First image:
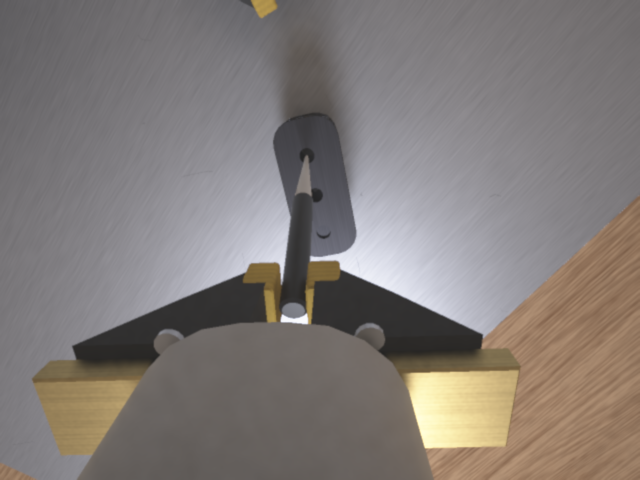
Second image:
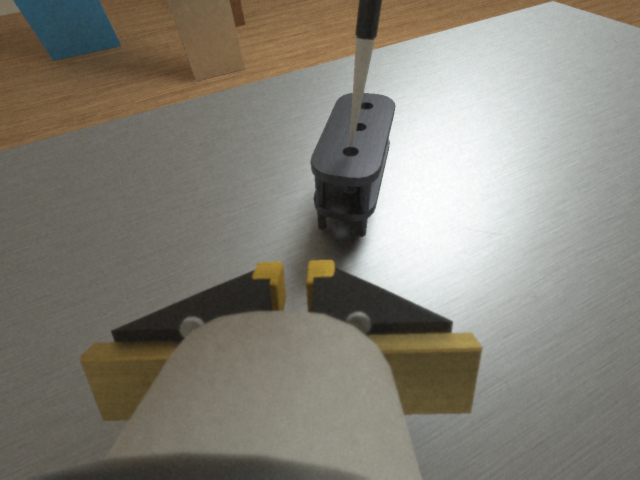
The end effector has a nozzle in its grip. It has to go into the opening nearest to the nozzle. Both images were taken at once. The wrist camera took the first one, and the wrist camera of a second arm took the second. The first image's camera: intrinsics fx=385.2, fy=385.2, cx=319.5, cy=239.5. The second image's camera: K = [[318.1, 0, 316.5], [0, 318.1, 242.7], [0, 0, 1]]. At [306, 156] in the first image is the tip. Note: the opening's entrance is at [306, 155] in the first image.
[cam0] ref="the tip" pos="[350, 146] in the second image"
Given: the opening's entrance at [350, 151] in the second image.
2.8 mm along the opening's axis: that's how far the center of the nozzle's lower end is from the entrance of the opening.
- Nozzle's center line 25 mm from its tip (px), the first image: [304, 179]
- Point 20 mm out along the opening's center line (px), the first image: [305, 162]
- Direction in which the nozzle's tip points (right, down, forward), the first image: [0.01, -0.59, 0.81]
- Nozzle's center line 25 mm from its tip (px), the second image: [358, 89]
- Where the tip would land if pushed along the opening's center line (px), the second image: [350, 151]
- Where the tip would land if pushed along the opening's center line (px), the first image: [306, 156]
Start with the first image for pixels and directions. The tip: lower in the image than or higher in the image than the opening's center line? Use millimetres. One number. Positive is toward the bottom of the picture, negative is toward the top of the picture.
0.1
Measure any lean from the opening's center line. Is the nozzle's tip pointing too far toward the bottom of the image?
No
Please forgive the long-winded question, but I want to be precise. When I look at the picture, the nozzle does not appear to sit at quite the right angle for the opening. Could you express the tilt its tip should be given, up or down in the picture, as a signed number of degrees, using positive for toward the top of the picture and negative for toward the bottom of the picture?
-15°
